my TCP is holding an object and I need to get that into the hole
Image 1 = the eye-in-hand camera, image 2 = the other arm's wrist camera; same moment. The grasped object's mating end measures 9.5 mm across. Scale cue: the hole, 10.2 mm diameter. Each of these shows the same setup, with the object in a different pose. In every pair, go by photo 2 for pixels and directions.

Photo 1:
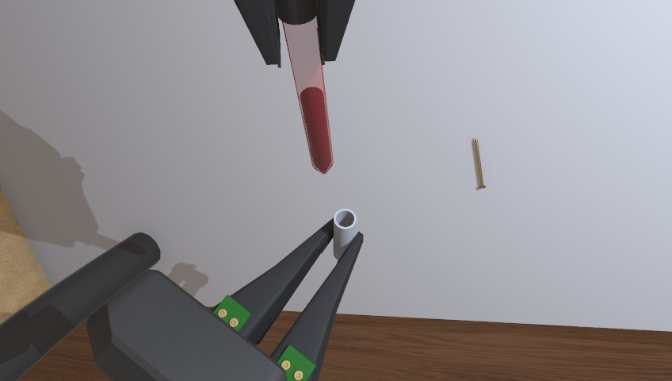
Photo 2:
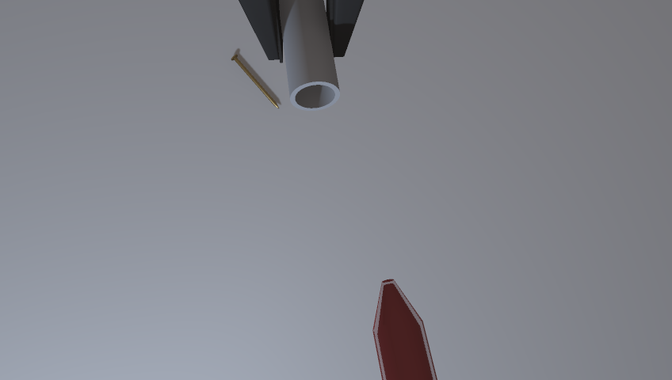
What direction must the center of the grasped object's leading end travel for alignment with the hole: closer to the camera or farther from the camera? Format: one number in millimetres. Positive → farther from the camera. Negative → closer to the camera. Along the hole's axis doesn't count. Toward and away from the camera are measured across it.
6.4
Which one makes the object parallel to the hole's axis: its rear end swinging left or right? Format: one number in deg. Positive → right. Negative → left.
-1
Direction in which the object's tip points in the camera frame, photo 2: [-0.16, -0.89, 0.43]

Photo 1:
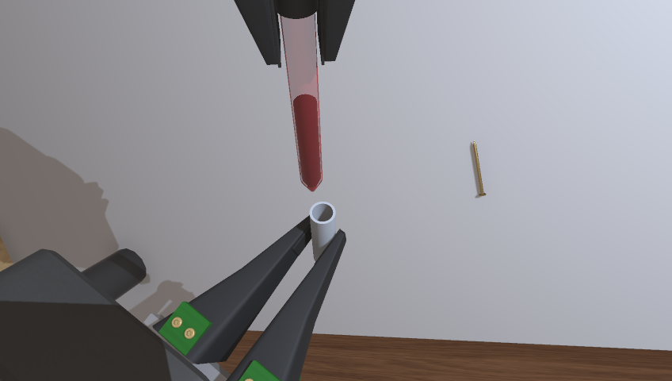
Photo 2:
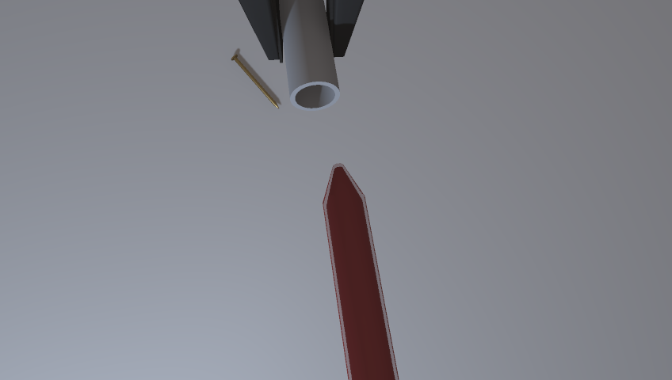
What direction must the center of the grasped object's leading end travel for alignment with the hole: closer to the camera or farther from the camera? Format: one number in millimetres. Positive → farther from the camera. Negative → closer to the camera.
2.9
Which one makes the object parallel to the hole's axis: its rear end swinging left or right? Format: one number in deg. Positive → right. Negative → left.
0
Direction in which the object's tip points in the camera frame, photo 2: [-0.15, -0.92, 0.35]
